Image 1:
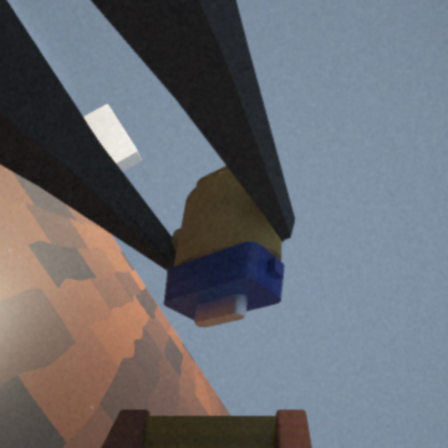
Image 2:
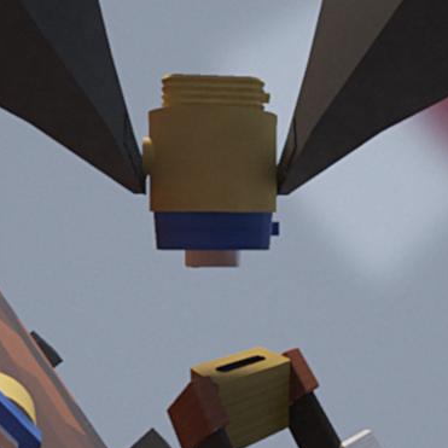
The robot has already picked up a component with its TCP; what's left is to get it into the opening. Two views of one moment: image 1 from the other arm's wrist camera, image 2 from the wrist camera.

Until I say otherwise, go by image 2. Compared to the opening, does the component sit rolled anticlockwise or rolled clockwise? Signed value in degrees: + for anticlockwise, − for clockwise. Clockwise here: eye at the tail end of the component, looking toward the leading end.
-34.4
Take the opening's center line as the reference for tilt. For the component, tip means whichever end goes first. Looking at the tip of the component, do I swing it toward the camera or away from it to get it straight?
Away
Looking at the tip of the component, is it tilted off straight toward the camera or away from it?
Toward
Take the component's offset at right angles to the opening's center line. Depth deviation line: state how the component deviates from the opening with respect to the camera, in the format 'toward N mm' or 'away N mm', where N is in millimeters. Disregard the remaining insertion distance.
away 9.6 mm
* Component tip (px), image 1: (219, 320)
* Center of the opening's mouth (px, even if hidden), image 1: (214, 419)
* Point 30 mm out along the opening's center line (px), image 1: (220, 302)
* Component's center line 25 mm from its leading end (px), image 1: (226, 250)
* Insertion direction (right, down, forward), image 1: [0.00, 0.89, -0.46]
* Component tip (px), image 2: (213, 266)
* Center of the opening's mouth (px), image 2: (241, 363)
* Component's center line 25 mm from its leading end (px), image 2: (213, 189)
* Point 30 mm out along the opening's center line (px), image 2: (241, 270)
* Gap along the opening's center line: 29.3 mm
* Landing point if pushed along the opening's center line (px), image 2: (213, 352)
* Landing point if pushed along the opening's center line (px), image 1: (213, 425)
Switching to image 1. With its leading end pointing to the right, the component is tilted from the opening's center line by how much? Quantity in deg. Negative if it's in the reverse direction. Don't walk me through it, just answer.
-2.8
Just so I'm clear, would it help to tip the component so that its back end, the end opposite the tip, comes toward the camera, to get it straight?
Yes
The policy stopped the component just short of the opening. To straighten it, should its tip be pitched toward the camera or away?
Its tip should be pitched away from the camera.
